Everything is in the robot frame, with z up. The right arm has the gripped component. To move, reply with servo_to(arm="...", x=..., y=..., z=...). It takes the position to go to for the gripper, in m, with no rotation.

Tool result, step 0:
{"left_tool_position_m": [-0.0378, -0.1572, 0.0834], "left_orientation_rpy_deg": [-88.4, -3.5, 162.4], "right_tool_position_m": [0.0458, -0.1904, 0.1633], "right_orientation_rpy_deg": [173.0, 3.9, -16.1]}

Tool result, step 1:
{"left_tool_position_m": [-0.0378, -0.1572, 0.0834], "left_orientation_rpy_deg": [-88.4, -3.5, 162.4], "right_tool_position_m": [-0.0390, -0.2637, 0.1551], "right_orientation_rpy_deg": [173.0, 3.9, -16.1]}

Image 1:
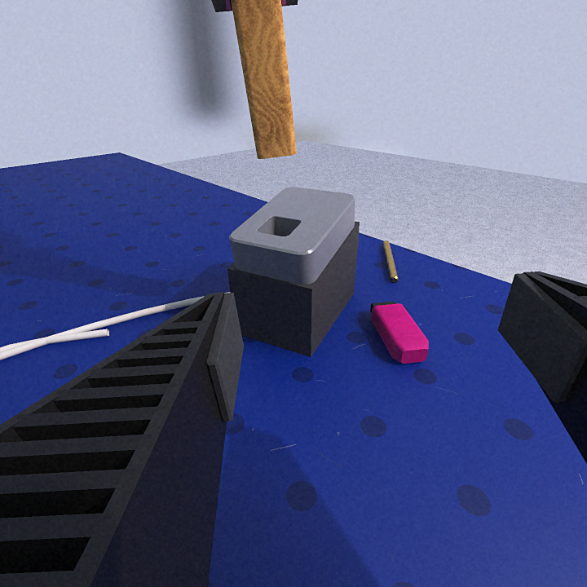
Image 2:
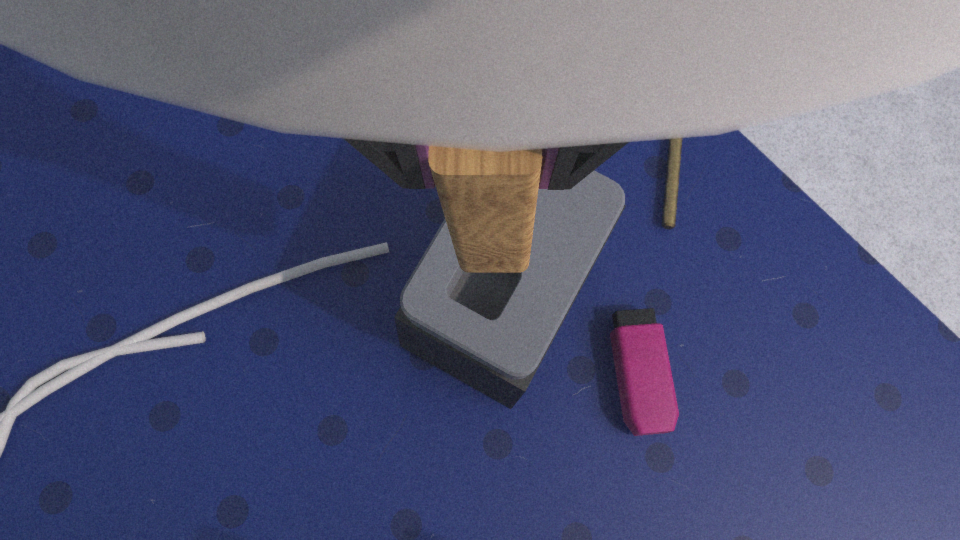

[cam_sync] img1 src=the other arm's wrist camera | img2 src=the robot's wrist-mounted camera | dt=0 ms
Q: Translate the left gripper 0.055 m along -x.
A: servo_to(arm="left", x=-0.0928, y=-0.1572, z=0.0834)
